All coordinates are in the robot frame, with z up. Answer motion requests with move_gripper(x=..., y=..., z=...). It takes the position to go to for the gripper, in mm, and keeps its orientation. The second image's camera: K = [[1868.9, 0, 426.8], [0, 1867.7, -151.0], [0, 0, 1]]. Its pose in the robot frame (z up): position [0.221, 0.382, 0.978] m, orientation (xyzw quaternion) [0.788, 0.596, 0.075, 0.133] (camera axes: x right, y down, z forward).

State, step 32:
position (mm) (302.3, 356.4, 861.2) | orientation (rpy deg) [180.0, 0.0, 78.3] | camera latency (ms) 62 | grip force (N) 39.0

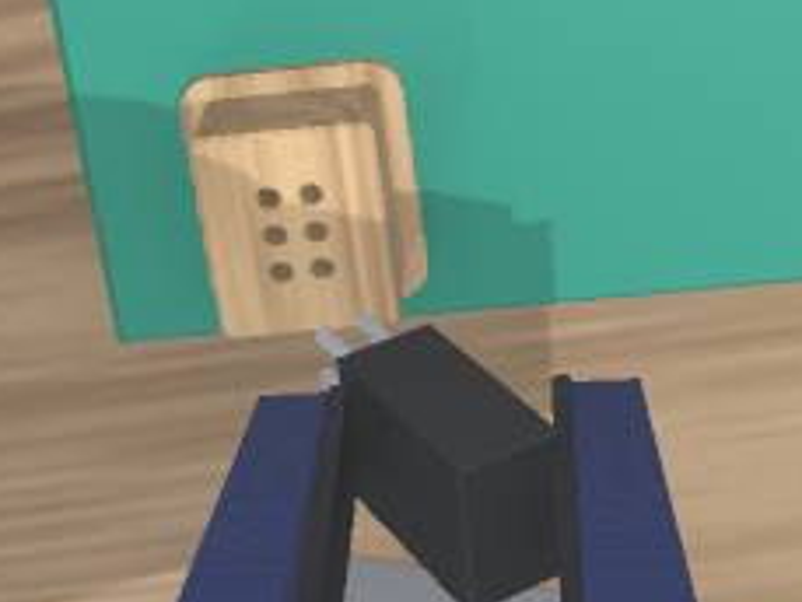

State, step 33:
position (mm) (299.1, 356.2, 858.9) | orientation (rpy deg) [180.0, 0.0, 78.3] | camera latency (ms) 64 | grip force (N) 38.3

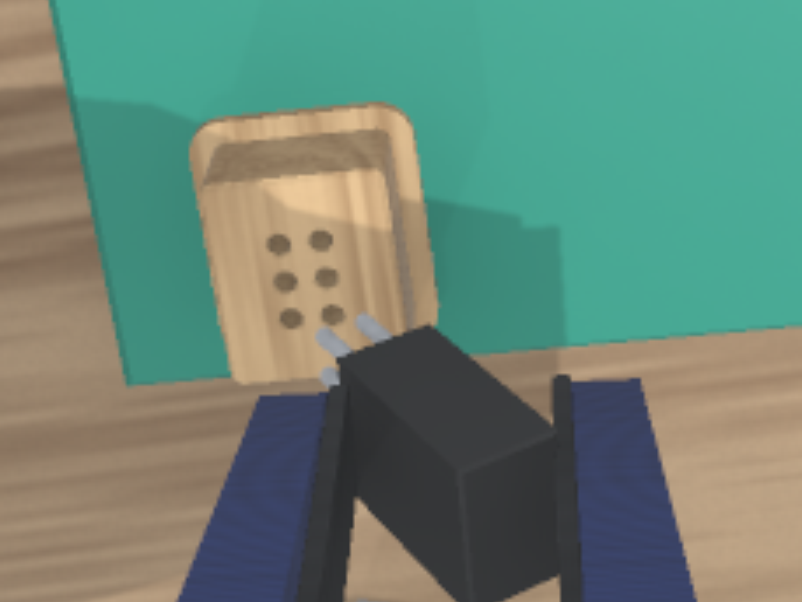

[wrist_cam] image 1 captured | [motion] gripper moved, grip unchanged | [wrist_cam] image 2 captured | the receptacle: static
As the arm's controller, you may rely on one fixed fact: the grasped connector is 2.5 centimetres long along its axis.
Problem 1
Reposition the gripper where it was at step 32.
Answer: move_gripper(x=302.3, y=356.4, z=861.2)
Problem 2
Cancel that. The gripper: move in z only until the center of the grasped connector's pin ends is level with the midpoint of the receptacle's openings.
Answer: move_gripper(x=299.1, y=356.2, z=851.5)
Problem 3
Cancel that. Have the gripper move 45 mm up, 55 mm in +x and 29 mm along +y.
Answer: move_gripper(x=354.1, y=385.2, z=903.9)
